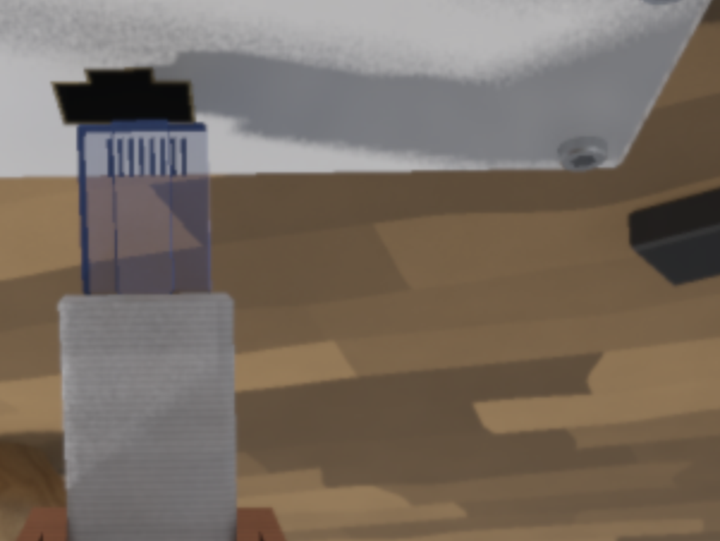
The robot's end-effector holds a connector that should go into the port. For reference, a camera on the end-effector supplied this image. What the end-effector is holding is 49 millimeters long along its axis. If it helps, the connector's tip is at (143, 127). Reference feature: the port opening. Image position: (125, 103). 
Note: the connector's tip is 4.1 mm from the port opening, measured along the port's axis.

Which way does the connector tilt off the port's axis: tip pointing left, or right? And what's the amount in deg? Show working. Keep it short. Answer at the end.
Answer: Tip at (143, 127)
30 mm back along its center line: (153, 454)
If it were straight, that would be at (141, 445)
The difference has a component of 13.3 px right
At about 10.99 px/mm, that's 13.3 / 10.99 = 1.2 mm
Its rear end leans asin(1.2 / 30) = 2° that way, so its tip points left
=> 2° left
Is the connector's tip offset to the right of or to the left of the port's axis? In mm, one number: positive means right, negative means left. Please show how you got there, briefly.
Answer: Tip at (143, 127), port at (125, 103)
Gap along the axis ≈ 4.1 mm
Pushed straight in, it lands at (144, 86)
Its miss has a component of 18.5 px right
Scale that way ≈ 10.78 px/mm
Offset = 18.5 / 10.78 = 1.7 mm
=> 1.7
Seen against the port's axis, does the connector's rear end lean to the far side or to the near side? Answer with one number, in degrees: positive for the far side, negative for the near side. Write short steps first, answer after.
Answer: If it were straight, the connector would be seen about 62° from end-on
It's seen about 83° from end-on
Its rear end leans 83 - 62 = 21° to the far side, so its tip points to the near side
=> 21
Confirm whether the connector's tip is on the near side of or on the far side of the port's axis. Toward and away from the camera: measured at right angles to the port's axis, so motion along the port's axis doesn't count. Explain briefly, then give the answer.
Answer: Tip at (143, 127), port at (125, 103)
Gap along the axis ≈ 4.1 mm
Pushed straight in, it lands at (144, 86)
Its miss has a component of 17.2 px to the near side
Scale that way ≈ 5.59 px/mm
Offset = 17.2 / 5.59 = 3.1 mm
=> Near side
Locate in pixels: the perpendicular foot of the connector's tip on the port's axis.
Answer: (125, 143)
